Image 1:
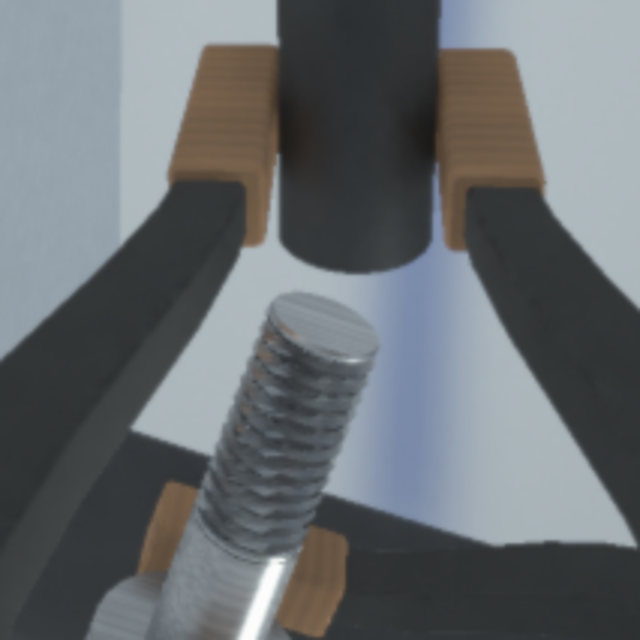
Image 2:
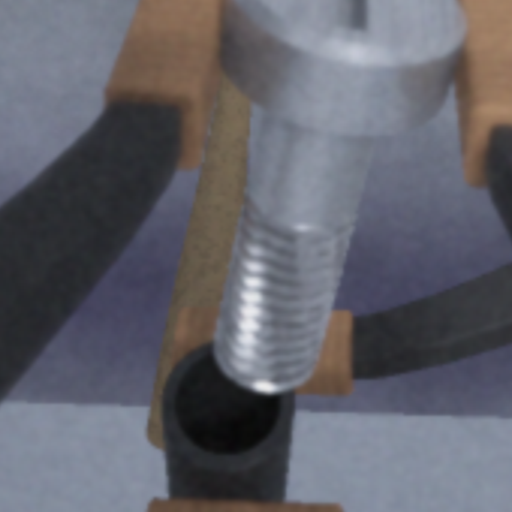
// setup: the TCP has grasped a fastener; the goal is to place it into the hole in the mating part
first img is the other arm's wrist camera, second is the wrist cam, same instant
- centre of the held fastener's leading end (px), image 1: x=326, y=321
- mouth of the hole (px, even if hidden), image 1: x=354, y=236
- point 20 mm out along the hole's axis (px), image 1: x=351, y=409
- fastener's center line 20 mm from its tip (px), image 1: x=258, y=498
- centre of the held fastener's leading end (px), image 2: x=265, y=352
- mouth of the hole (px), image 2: x=228, y=400
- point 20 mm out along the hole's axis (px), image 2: x=229, y=317
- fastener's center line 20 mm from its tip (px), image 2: x=298, y=211
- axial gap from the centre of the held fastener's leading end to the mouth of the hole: 7 mm
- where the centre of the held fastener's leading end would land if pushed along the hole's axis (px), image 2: x=263, y=380
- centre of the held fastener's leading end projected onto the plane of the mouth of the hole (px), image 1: x=327, y=254

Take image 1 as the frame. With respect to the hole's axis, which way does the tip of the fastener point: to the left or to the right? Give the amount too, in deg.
right, 19°

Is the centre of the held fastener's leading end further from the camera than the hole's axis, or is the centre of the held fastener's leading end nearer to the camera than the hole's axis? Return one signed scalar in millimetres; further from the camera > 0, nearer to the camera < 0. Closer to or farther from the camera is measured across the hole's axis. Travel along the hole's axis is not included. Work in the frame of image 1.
-4

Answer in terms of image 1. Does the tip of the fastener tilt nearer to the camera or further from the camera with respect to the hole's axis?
further

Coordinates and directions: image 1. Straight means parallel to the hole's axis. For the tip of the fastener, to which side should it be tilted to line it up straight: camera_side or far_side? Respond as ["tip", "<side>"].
["tip", "camera_side"]

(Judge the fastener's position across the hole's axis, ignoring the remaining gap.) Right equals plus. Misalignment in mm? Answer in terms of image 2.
4 mm

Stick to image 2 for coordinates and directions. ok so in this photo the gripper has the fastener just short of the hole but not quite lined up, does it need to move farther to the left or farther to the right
farther to the left
